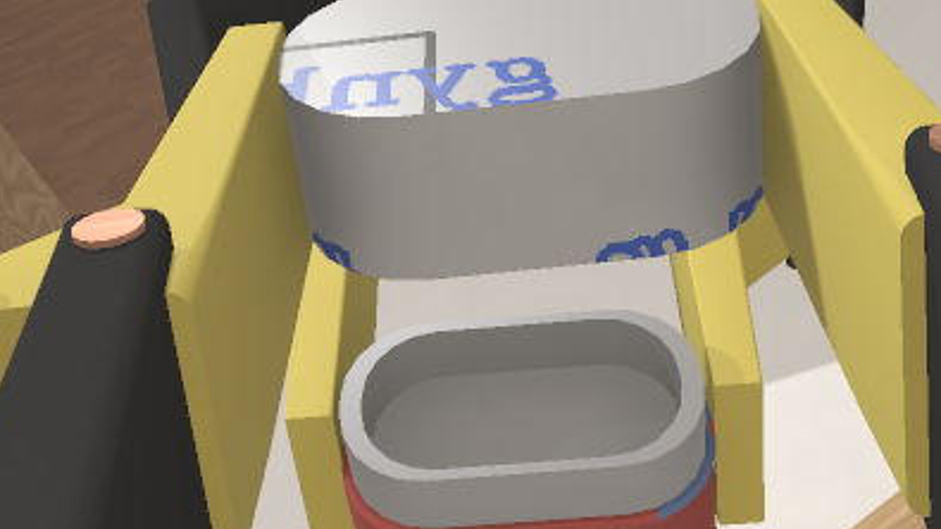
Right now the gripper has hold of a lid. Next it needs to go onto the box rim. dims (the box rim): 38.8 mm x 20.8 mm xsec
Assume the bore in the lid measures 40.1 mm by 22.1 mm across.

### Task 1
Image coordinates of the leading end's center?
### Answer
x=533, y=190
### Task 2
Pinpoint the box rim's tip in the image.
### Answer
x=520, y=391
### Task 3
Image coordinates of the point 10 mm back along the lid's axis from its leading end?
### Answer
x=523, y=100
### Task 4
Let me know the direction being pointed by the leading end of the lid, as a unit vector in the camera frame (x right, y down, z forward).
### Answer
[0.12, 0.88, 0.46]
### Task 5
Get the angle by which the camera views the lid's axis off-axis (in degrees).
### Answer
56
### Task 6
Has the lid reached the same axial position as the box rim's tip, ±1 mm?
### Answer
No
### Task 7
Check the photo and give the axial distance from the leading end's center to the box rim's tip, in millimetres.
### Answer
29
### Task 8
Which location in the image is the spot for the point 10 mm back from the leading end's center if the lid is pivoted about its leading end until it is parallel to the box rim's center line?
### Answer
x=525, y=111
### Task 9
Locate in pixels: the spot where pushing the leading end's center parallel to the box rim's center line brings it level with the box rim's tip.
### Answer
x=555, y=386
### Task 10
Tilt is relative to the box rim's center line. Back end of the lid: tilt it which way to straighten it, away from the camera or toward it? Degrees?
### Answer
Toward the camera, 10°
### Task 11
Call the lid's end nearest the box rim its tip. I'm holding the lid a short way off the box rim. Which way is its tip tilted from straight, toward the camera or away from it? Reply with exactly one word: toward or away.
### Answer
toward
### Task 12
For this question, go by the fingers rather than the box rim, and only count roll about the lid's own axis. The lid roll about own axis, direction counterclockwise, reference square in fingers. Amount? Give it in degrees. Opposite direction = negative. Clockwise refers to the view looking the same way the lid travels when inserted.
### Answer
-1
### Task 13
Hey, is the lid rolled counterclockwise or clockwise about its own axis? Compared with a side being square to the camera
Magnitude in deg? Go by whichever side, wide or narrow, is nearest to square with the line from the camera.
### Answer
1° clockwise
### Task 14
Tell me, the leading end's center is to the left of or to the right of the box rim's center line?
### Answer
Right
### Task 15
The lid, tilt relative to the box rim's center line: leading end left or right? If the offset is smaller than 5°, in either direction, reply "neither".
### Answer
neither
